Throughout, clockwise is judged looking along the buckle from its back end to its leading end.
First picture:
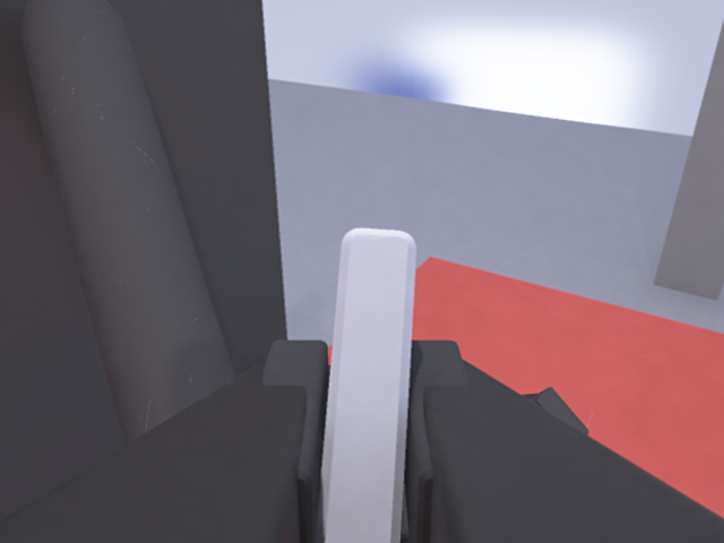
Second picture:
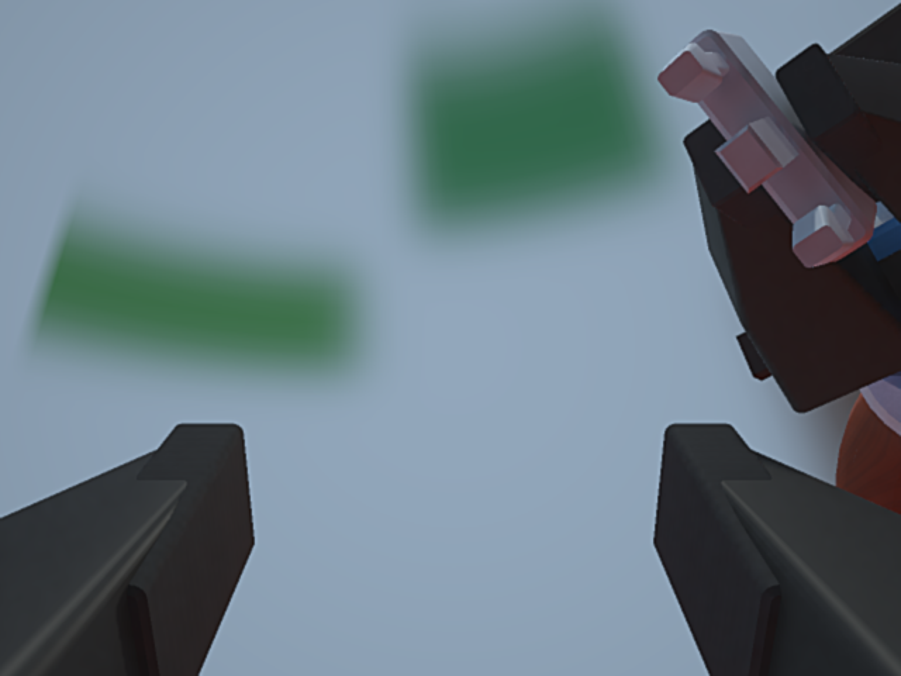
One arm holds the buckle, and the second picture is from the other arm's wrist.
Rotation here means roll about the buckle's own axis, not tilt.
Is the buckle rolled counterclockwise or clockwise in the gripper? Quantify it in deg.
clockwise, 4°

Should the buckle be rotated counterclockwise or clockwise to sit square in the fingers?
counterclockwise
